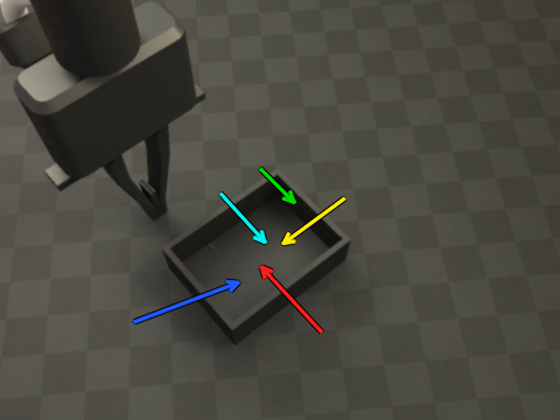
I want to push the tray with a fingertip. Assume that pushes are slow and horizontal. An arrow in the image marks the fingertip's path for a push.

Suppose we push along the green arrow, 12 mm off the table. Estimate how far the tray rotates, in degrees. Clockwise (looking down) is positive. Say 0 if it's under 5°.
18
